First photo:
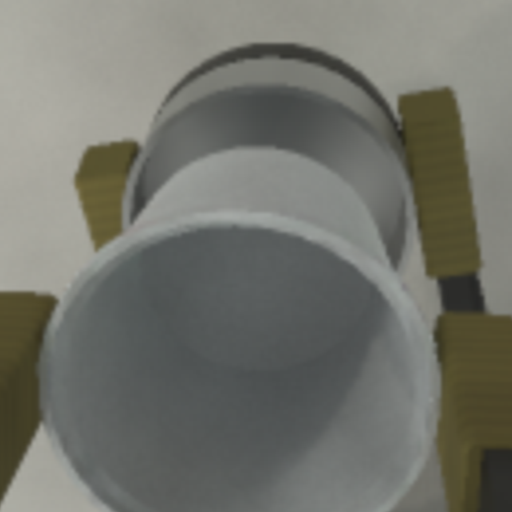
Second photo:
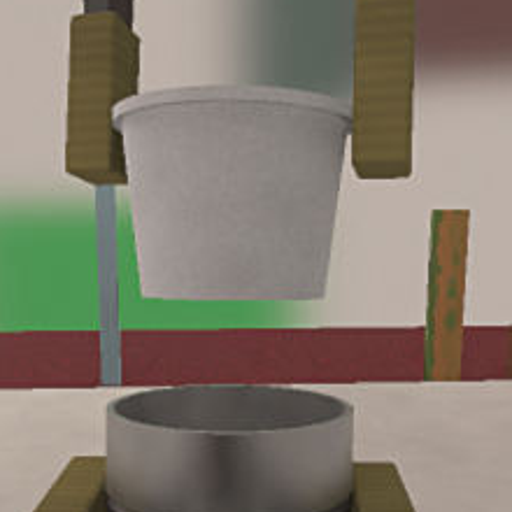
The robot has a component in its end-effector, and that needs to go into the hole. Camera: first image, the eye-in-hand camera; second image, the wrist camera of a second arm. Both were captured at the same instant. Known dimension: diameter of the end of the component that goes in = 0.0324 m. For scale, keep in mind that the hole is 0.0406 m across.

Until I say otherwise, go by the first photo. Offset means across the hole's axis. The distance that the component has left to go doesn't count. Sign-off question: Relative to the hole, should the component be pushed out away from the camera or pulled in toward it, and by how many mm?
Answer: Out away from the camera, 2.8 mm
